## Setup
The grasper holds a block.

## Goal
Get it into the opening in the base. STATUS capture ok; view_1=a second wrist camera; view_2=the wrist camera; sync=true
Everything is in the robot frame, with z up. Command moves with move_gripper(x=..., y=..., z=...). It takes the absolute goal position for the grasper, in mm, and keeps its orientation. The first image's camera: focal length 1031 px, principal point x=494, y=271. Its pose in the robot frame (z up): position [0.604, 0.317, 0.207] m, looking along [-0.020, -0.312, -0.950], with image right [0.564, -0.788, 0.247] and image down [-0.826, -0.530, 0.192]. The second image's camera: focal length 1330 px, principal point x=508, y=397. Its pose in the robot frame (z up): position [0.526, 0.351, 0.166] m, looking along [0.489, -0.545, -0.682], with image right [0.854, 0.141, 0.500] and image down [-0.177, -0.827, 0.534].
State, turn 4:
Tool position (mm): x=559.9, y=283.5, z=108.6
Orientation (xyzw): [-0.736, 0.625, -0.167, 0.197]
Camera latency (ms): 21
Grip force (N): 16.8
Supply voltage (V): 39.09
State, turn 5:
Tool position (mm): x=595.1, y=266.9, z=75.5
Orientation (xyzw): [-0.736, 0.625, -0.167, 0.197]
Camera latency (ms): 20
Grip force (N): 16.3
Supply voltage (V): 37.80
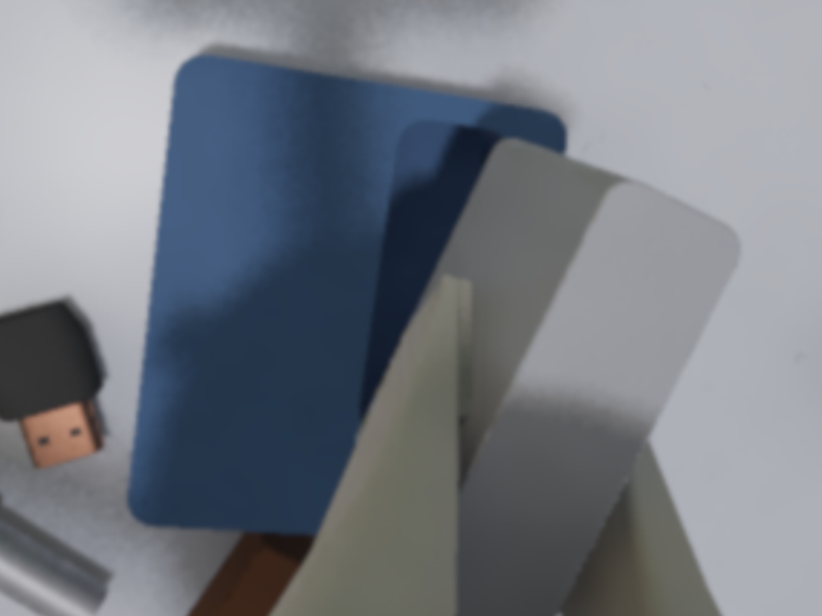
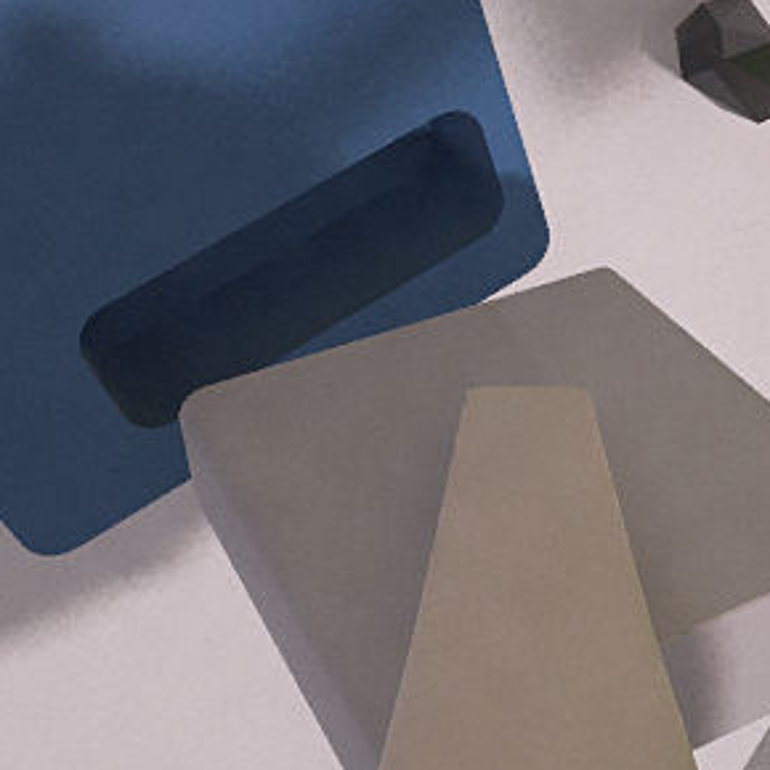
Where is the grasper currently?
x=595.1, y=266.9, z=75.5
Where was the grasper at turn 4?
x=559.9, y=283.5, z=108.6
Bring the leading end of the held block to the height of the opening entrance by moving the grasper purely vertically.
move_gripper(x=595.1, y=266.9, z=45.9)
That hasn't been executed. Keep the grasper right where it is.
move_gripper(x=595.1, y=266.9, z=75.5)
